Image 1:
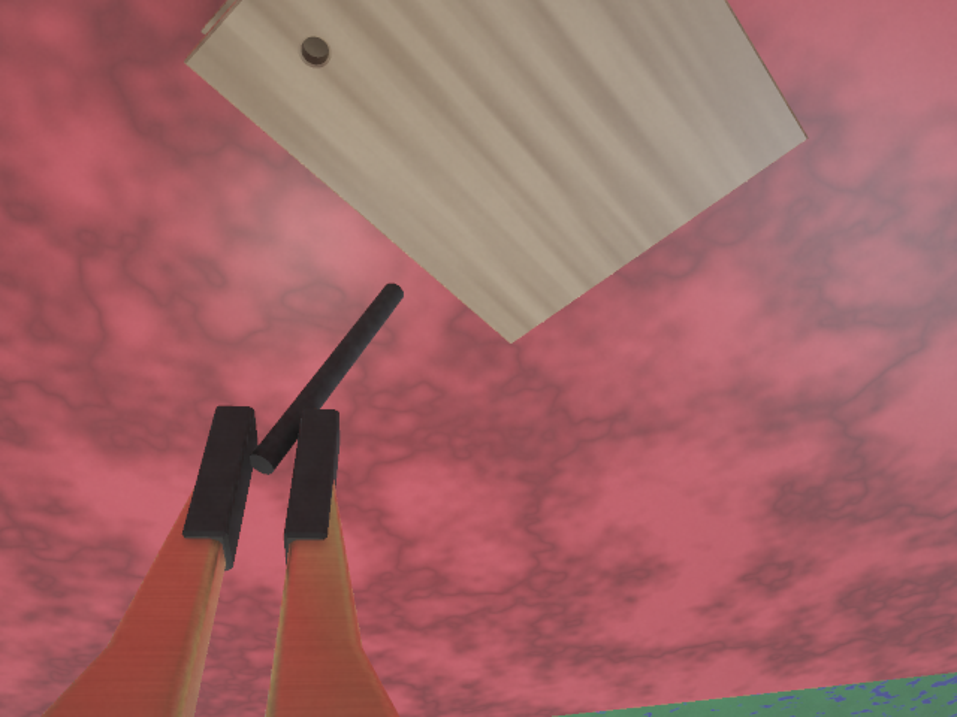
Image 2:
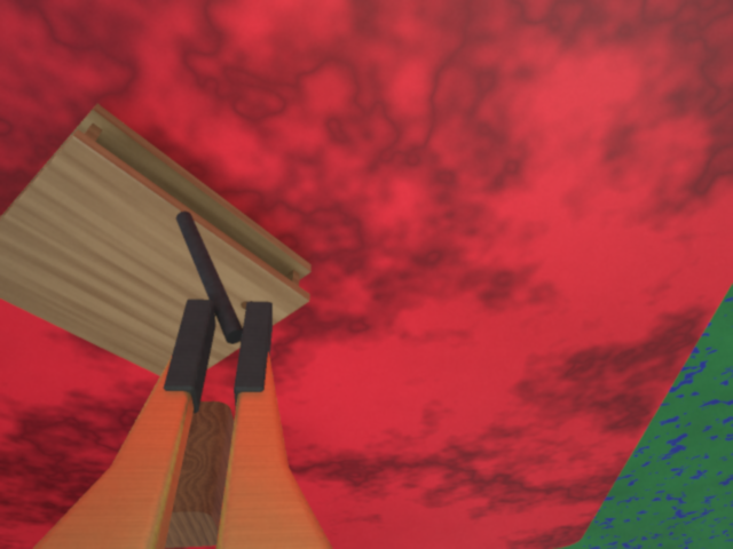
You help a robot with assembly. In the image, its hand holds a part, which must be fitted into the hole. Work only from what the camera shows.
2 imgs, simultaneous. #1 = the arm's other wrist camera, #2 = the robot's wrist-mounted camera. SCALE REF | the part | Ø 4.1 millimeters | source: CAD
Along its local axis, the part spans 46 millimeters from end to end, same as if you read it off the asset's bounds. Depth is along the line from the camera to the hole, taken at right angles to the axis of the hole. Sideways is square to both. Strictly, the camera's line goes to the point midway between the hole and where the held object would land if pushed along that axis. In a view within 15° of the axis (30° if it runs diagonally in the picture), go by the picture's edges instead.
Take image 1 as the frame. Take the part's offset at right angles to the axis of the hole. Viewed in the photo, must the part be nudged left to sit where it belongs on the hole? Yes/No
Yes
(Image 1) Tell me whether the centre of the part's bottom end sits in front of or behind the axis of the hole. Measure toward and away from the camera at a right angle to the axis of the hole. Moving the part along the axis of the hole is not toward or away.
behind
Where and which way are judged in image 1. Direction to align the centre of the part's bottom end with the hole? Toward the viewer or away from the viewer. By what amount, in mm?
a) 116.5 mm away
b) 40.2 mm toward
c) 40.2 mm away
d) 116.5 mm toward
b
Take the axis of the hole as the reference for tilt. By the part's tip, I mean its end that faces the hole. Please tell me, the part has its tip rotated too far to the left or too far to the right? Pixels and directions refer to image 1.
Too far to the right.
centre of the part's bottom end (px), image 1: (394, 291)
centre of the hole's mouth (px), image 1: (314, 51)
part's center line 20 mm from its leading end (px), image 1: (344, 356)
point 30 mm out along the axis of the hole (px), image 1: (295, 136)
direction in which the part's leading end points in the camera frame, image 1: [0.35, -0.62, 0.71]
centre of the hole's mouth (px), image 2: (247, 306)
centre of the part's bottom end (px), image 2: (183, 217)
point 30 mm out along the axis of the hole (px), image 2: (234, 382)
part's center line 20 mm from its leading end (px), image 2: (203, 263)
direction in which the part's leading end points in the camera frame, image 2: [-0.47, -0.61, 0.64]
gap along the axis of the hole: 6.8 mm
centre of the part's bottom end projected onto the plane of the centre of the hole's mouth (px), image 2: (189, 202)
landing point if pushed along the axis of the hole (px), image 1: (394, 271)
